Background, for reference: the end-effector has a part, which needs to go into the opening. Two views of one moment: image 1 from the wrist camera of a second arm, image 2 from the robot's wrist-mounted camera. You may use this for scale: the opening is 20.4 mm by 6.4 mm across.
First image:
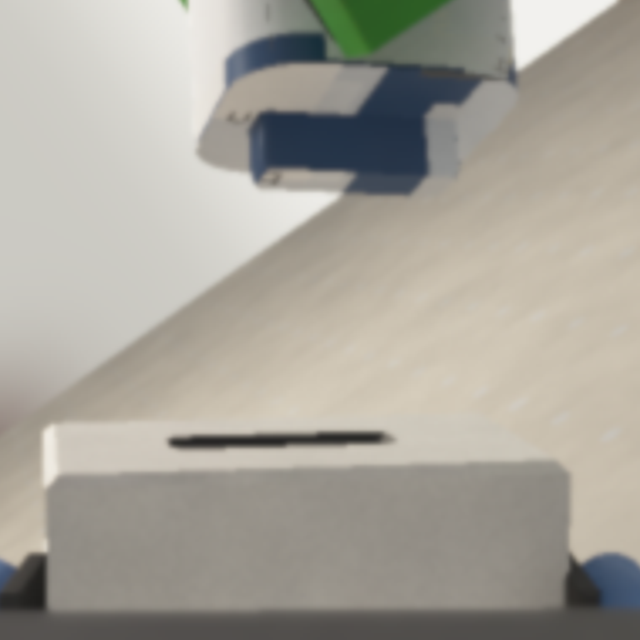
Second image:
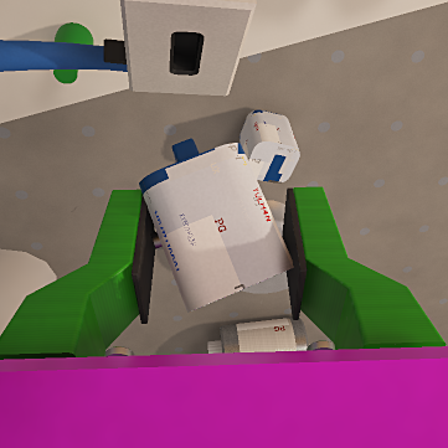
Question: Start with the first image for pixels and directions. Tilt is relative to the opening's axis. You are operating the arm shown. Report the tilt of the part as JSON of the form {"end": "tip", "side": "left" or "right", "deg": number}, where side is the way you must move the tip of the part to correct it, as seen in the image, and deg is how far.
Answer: {"end": "tip", "side": "left", "deg": 3}

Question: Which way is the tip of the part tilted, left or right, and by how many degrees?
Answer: Right, 3 degrees

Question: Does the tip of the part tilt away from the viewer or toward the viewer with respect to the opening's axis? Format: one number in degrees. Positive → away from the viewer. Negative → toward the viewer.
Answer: -21

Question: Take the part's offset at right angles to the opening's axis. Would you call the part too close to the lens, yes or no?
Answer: No

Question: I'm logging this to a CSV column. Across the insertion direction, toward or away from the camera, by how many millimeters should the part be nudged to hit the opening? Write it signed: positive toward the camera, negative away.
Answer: 1.2

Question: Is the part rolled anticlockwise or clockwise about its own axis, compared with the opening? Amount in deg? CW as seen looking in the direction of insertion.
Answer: 7° anticlockwise

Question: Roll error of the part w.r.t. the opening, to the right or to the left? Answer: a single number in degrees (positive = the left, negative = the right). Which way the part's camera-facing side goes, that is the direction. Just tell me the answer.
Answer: -7
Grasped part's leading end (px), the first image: (355, 183)
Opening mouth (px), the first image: (281, 439)
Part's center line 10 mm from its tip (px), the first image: (350, 87)
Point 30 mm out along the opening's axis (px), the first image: (279, 130)
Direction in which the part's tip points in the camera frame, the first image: [0.04, 0.97, -0.23]
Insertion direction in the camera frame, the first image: [0.01, 0.99, 0.15]
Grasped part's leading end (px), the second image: (184, 152)
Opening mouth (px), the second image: (185, 55)
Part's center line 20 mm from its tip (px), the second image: (212, 220)
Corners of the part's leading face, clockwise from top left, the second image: (171, 145), (192, 137), (195, 158), (176, 165)
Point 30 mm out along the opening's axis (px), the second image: (185, 161)
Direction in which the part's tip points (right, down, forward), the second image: [-0.39, -0.91, 0.17]
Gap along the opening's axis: 24.9 mm
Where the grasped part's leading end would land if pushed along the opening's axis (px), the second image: (184, 68)
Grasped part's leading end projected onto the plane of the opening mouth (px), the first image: (355, 437)
